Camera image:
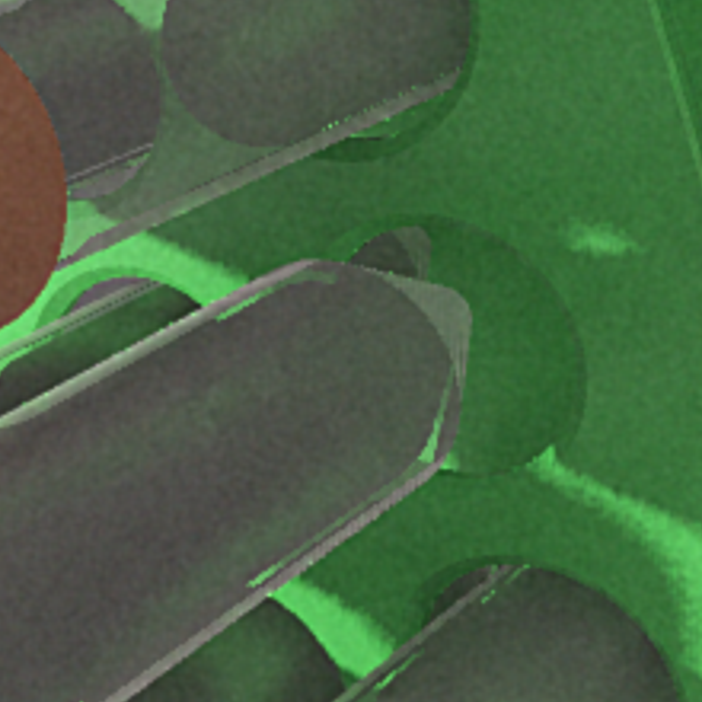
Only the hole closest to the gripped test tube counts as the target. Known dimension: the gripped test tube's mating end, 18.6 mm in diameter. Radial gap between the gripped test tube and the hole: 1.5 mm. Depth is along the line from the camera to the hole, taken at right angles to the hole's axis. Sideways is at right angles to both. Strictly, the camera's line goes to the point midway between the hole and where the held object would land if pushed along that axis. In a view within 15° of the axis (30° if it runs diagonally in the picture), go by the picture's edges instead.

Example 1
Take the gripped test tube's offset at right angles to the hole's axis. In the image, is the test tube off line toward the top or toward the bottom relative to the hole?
Toward the top
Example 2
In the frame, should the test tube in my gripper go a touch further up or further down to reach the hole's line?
down
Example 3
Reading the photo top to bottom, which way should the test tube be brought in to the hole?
Toward the bottom
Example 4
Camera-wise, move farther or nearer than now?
Farther
